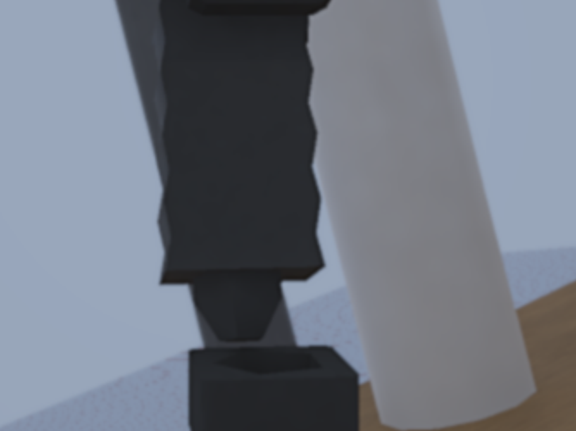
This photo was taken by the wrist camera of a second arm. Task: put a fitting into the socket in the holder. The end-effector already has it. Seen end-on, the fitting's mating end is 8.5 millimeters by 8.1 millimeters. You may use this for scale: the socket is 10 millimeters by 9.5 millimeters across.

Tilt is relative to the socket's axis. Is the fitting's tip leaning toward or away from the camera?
It's leaning toward the camera.

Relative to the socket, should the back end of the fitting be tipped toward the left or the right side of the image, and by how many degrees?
Toward the right side, 3 degrees

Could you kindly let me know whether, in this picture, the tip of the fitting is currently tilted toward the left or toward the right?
The tip is tilted toward the right.

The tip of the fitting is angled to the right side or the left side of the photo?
It is angled to the right side.

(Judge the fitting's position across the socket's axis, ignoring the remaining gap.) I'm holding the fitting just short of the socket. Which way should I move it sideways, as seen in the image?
Right.

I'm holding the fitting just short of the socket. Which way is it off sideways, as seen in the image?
Left.

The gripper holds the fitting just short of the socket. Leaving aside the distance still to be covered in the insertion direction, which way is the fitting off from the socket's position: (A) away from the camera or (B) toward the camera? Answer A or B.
A
